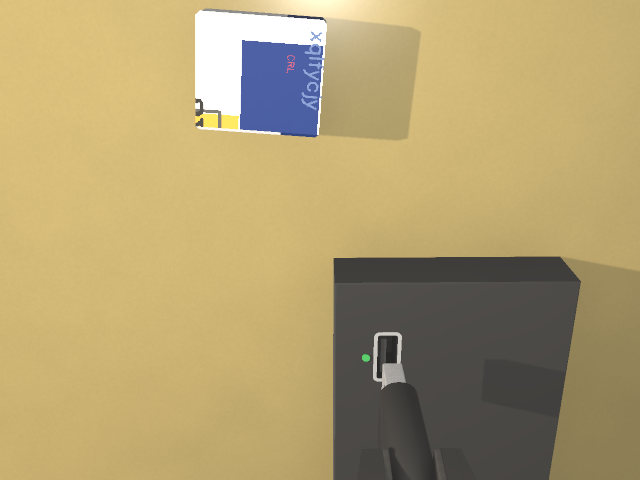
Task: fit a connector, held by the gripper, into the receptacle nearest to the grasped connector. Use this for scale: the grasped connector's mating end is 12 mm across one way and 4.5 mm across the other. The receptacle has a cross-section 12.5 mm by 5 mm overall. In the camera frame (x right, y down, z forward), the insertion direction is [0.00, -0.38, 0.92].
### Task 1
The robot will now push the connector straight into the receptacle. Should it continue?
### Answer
Yes. It's lined up and straight, so guide it straight in.
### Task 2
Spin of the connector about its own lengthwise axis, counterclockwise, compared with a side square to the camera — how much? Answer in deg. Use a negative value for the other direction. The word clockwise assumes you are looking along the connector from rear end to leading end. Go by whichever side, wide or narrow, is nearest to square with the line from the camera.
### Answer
-10
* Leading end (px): [391, 385]
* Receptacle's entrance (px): [387, 357]
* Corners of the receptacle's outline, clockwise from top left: [377, 335], [398, 335], [396, 378], [376, 378]
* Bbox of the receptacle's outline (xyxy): [376, 335, 398, 378]
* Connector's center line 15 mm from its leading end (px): [398, 426]
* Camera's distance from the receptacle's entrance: 16.7 cm
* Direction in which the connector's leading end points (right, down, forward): [0.00, -0.38, 0.93]
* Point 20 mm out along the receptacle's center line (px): [395, 406]
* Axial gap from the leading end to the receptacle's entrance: 11.8 mm
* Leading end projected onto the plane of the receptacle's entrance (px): [386, 357]
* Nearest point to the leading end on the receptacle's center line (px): [392, 385]
